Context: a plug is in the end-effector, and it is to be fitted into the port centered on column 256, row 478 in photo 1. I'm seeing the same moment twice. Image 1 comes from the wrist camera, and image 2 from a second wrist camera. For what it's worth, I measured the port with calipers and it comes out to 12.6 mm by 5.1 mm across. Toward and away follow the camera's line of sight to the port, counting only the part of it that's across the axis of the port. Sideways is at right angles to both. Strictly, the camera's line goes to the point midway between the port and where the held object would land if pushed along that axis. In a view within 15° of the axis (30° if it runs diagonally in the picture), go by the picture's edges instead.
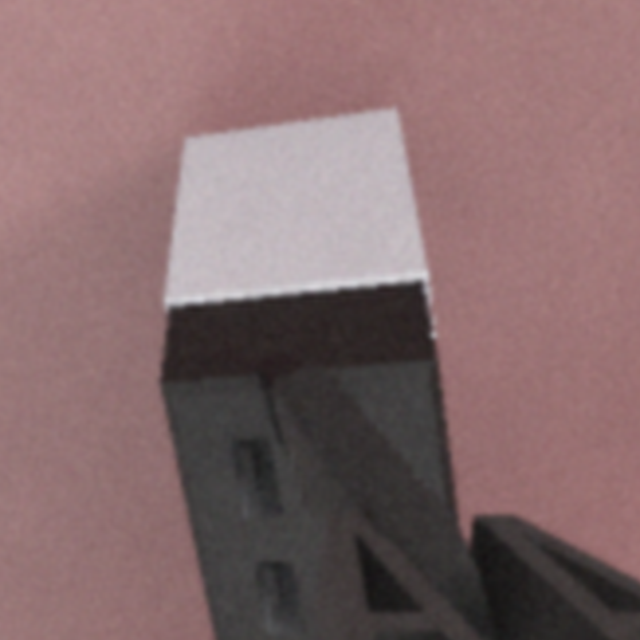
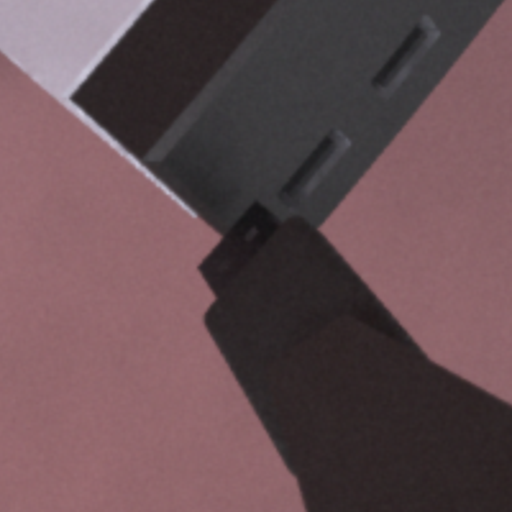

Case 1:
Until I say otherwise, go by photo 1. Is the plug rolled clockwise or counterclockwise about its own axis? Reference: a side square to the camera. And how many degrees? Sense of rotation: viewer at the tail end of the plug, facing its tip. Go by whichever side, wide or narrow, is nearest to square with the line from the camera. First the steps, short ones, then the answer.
Across its tip, its midline runs from [265, 401] to [301, 390]
Square to the camera, that would run from [268, 405] to [298, 385]
So it's rolled about 19° clockwise
Answer: 19° clockwise
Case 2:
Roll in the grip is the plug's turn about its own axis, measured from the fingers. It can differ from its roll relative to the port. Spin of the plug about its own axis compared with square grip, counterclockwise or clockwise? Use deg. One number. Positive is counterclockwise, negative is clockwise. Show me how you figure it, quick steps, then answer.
Across its tip, its midline runs from [265, 401] to [301, 390]
Square in the fingers, that would run from [265, 395] to [301, 395]
So it's rolled about 19° counterclockwise
Answer: +19
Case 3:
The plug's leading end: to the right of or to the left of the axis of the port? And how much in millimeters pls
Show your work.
Tip at [283, 395], port at [256, 478]
Gap along the axis ≈ 3.2 mm
Pushed straight in, it lands at [283, 381]
Its miss has a component of 26.5 px right
Scale that way ≈ 8.12 px/mm
Offset = 26.5 / 8.12 = 3.3 mm
Answer: 3.3 mm right
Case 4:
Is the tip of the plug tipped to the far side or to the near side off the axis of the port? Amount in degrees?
10° to the far side
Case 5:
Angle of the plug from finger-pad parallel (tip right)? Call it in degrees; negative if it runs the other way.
0
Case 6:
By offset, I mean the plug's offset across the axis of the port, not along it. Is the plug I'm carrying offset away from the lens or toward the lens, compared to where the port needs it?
It's offset toward the lens.
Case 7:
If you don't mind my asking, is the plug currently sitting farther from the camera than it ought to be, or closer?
closer
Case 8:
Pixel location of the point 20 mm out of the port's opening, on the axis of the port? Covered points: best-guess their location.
[255, 580]
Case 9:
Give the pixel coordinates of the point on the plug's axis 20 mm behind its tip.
[338, 468]
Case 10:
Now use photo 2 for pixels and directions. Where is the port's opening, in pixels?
[314, 169]
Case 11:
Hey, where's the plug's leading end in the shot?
[237, 242]
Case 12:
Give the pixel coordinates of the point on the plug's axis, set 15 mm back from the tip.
[271, 289]
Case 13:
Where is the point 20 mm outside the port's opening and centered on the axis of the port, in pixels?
[405, 236]
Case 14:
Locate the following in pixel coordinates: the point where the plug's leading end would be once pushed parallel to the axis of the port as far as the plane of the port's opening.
[224, 231]
